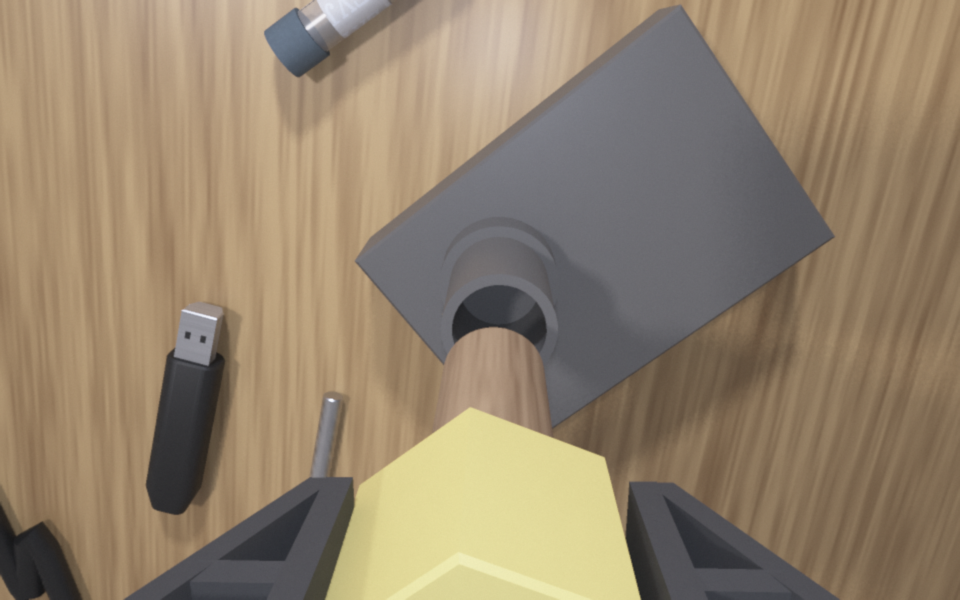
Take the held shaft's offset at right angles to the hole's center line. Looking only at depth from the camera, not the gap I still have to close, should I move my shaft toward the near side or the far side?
Toward the near side.
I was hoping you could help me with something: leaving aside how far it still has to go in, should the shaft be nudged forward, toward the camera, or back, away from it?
forward
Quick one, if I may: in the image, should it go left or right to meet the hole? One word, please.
right
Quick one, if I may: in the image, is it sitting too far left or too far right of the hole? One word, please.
left
